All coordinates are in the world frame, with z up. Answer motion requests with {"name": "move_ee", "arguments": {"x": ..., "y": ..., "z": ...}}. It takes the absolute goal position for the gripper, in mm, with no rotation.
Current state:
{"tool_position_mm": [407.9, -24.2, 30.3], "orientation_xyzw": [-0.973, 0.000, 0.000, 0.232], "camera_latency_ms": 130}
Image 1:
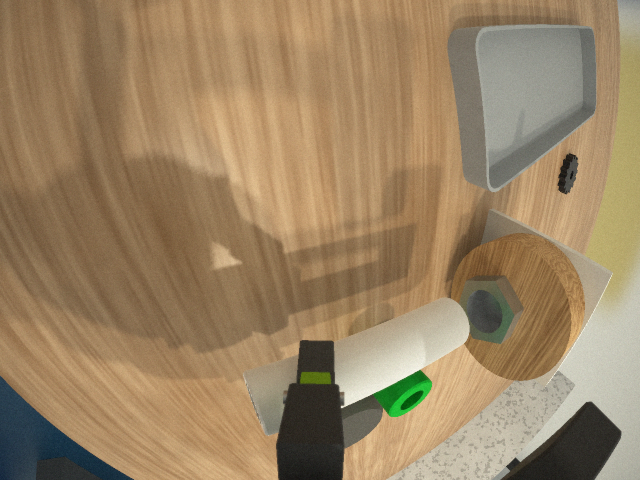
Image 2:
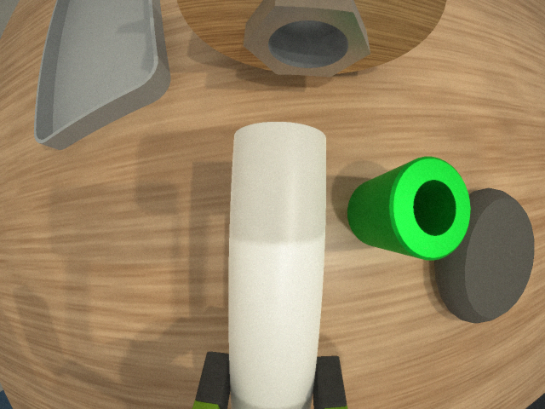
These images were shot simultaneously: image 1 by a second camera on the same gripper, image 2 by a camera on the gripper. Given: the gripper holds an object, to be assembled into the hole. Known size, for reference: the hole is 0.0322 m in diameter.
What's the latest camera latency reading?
130 ms
